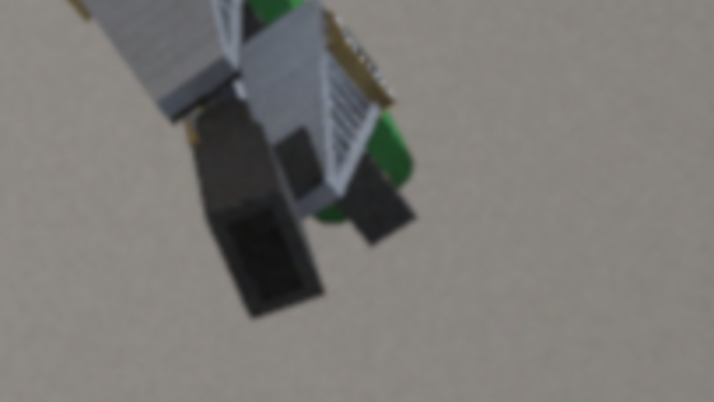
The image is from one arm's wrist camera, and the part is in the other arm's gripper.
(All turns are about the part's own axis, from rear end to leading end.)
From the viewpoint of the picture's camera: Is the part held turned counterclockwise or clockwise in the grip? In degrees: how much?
Clockwise, 15°
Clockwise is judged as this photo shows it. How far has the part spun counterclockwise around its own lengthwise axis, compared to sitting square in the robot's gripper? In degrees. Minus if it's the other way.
-15
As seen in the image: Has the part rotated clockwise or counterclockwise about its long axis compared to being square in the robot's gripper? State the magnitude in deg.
Clockwise, 15°
